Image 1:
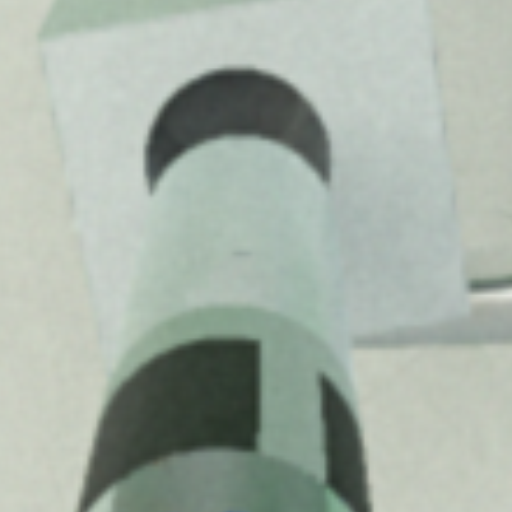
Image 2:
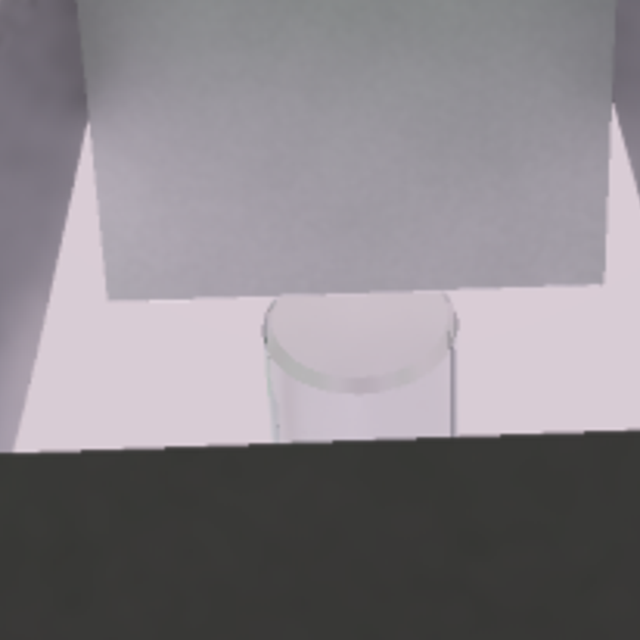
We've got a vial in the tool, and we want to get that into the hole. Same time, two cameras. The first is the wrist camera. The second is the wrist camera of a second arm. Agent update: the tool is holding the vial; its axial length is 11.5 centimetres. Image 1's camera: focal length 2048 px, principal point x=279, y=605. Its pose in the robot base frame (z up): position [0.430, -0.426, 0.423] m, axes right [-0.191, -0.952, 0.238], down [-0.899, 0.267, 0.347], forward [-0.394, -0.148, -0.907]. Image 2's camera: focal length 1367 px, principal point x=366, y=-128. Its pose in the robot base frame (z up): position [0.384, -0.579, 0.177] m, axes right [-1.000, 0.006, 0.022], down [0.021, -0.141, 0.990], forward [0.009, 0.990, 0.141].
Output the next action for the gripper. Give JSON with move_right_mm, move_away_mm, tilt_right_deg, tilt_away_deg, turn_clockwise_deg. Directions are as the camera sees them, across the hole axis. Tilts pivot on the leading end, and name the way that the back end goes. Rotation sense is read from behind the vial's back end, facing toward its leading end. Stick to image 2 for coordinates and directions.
{"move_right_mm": -2.7, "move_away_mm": -0.7, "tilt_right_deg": -1, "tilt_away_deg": -3, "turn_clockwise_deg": 0}
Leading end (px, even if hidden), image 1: x=241, y=229
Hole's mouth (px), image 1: x=238, y=163
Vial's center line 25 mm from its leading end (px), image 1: x=237, y=303
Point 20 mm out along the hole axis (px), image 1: x=244, y=204
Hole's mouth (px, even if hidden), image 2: x=324, y=143
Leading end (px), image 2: x=359, y=314
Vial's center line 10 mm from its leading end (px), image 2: x=363, y=399
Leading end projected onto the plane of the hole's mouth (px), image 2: x=354, y=138
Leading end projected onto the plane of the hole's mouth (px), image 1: x=235, y=189

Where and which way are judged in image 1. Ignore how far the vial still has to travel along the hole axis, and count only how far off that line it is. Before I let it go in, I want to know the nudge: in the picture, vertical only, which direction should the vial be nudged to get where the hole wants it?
Up

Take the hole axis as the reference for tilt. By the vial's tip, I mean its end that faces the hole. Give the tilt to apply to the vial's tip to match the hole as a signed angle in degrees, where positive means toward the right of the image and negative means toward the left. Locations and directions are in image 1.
-2°
